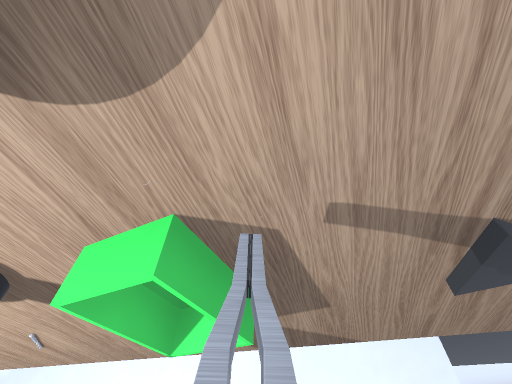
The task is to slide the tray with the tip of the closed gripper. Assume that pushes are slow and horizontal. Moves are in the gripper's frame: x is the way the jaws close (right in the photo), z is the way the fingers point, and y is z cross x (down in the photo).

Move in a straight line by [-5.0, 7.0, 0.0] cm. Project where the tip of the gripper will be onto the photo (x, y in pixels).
[176, 302]

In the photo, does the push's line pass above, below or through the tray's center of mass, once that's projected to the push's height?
Through it

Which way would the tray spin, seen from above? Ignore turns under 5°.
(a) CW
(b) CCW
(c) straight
c
